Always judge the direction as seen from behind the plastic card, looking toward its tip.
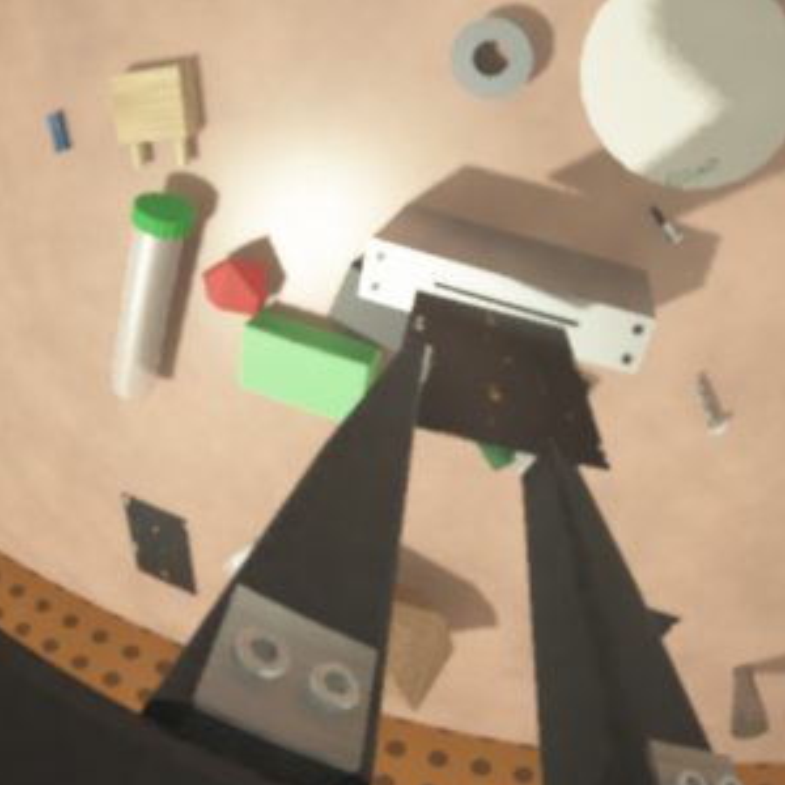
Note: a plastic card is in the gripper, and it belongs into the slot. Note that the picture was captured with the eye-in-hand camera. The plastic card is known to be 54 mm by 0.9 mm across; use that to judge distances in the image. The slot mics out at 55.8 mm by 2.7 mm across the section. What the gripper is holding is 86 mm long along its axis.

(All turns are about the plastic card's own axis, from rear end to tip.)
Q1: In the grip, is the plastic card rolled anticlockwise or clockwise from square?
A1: anticlockwise
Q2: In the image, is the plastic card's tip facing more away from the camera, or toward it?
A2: away
